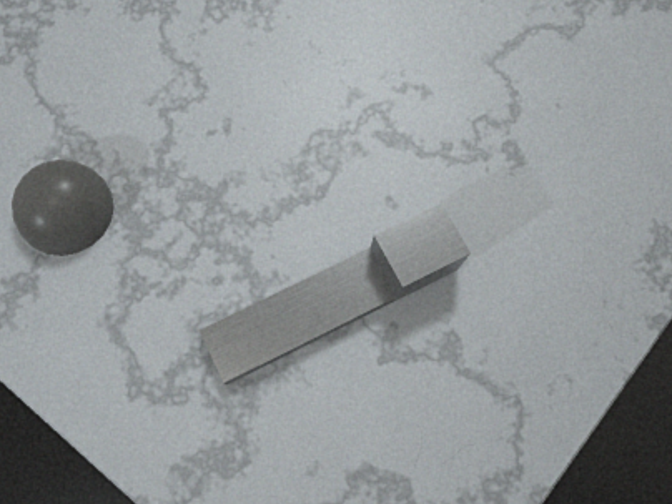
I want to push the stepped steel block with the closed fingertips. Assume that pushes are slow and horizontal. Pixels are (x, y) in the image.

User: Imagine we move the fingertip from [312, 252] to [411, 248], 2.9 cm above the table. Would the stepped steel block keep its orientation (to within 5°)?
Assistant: No.
